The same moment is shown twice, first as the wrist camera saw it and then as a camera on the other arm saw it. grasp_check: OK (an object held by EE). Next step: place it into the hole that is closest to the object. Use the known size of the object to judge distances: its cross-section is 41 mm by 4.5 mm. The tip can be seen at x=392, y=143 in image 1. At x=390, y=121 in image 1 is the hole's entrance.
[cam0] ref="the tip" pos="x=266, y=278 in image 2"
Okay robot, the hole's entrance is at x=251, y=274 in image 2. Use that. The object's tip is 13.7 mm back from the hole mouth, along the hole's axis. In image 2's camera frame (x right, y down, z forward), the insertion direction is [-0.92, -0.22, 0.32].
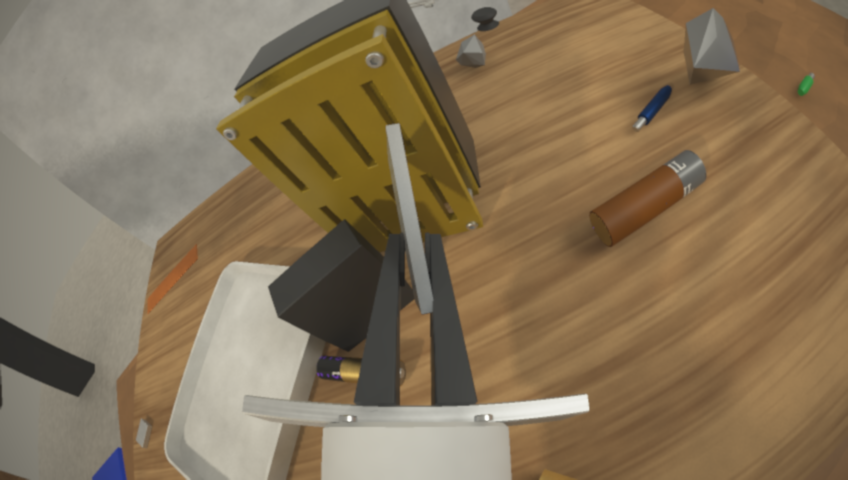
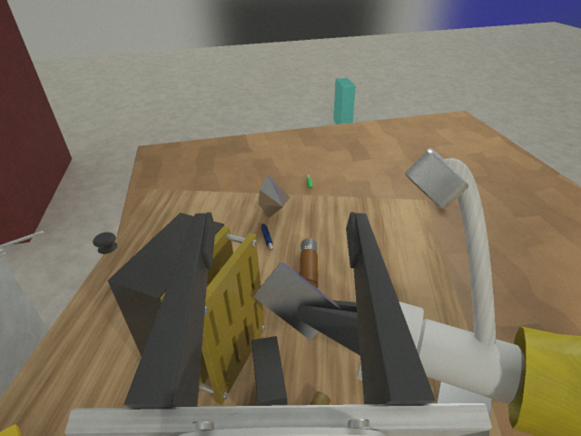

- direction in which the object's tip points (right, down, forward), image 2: [-0.79, -0.61, -0.02]
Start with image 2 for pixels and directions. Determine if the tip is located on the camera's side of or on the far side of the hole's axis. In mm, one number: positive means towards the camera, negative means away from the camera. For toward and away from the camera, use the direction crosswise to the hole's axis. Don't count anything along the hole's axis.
-1
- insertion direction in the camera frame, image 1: [-0.01, -0.84, 0.55]
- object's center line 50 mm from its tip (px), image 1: x=417, y=272
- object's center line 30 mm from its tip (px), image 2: x=294, y=300
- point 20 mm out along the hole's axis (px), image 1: x=388, y=154
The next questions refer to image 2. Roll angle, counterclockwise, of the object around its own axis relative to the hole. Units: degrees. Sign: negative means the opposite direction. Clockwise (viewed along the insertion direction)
-24
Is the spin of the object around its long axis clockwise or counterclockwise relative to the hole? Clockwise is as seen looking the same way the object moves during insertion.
clockwise
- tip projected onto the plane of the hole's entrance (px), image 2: x=252, y=274
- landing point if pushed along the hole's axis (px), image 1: x=394, y=121
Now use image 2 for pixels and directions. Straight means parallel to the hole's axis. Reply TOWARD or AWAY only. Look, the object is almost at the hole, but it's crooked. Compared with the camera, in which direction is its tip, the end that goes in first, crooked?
TOWARD
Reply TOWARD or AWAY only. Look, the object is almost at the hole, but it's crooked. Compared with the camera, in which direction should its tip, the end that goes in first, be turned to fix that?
AWAY
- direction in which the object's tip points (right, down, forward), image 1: [-0.19, -0.98, 0.06]
